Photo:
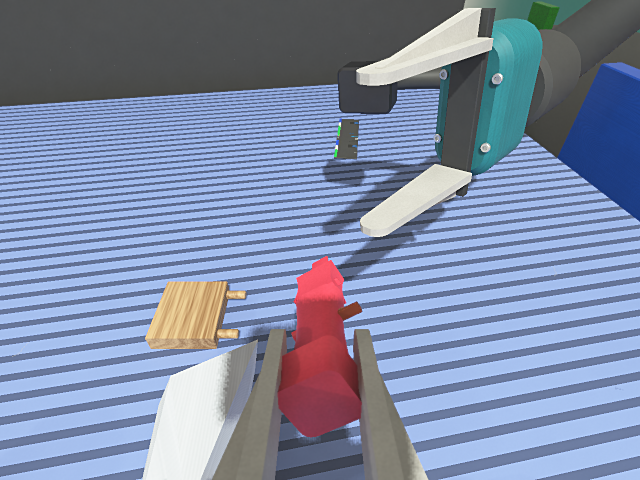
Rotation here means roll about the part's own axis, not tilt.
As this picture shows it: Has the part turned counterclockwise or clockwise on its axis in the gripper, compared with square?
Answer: counterclockwise
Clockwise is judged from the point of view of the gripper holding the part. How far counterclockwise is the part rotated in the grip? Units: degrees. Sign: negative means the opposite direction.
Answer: 31
